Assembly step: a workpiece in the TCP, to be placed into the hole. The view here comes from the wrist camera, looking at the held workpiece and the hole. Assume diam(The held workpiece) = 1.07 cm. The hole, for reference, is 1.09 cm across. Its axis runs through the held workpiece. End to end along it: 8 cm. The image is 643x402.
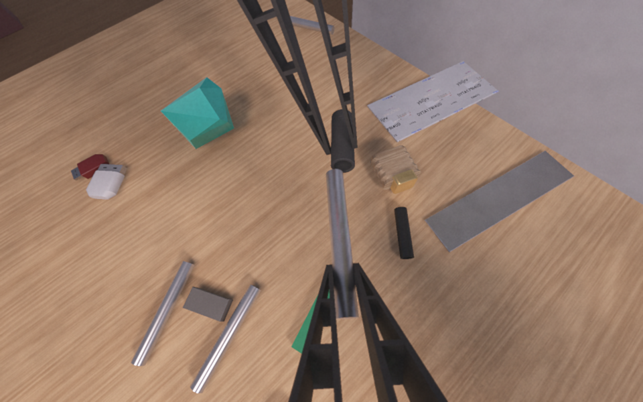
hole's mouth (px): (342, 166)
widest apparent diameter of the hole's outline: 17 px
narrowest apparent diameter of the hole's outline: 10 px
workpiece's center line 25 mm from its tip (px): (337, 210)
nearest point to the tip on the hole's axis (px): (342, 174)
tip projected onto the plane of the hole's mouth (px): (334, 166)
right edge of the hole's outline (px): (351, 166)
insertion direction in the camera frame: [0.03, -0.88, 0.48]
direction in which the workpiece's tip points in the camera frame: [-0.05, -0.88, 0.48]
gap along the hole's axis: 5.9 mm
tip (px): (334, 174)
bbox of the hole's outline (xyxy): [334, 161, 351, 171]
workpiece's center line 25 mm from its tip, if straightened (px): (334, 210)
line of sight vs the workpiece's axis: 55°
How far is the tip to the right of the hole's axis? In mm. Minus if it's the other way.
-5.2
